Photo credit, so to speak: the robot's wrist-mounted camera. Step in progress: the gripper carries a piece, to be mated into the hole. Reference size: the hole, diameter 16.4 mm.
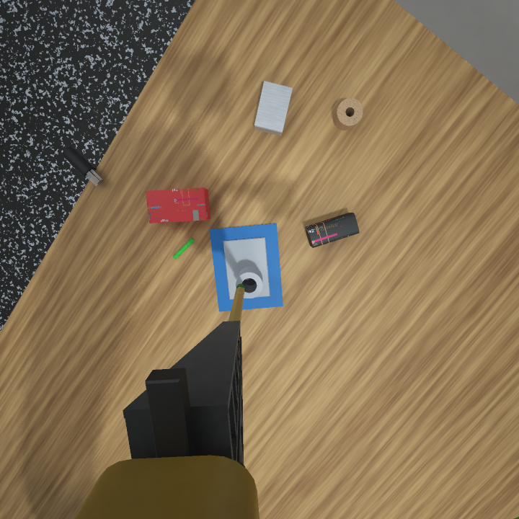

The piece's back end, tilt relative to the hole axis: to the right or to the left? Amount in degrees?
Right, 1 degree

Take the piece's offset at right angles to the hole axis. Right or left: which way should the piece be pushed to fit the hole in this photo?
It should be pushed to the right.

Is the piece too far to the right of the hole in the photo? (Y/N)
N

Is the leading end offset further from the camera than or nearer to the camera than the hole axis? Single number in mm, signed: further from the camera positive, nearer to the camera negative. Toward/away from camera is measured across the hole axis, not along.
3.1

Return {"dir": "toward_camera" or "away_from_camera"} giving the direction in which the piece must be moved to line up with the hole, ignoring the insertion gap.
{"dir": "toward_camera"}

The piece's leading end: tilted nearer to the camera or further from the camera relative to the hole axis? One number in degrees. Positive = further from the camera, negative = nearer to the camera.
1

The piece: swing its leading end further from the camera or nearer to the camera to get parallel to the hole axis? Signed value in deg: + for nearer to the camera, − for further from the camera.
1
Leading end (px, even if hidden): [240, 287]
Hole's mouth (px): [249, 285]
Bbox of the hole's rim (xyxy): [241, 278, 256, 292]
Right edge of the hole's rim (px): [256, 287]
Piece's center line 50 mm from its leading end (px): [238, 301]
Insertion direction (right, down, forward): [0.00, -0.17, 0.99]
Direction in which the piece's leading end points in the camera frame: [-0.02, -0.16, 0.99]
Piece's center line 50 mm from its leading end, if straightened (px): [237, 302]
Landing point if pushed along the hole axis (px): [241, 286]
